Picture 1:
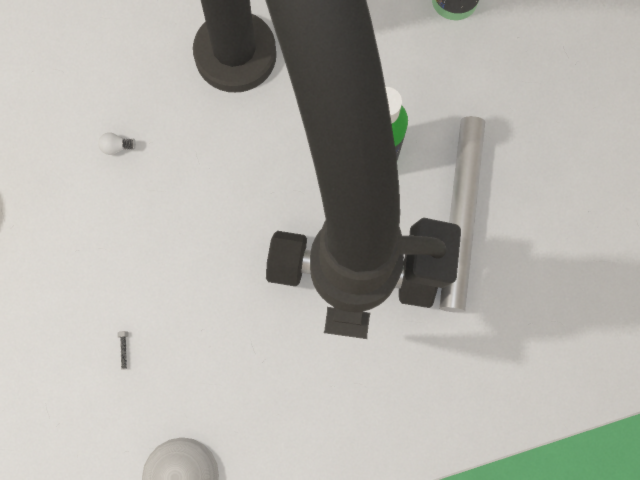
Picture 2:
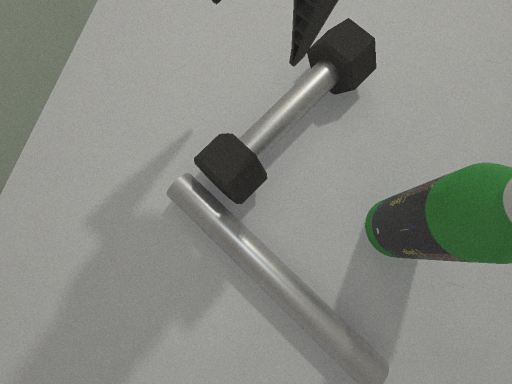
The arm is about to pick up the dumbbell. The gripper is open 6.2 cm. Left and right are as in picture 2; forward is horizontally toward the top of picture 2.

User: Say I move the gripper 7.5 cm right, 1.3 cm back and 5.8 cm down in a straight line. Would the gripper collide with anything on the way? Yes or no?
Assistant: Yes
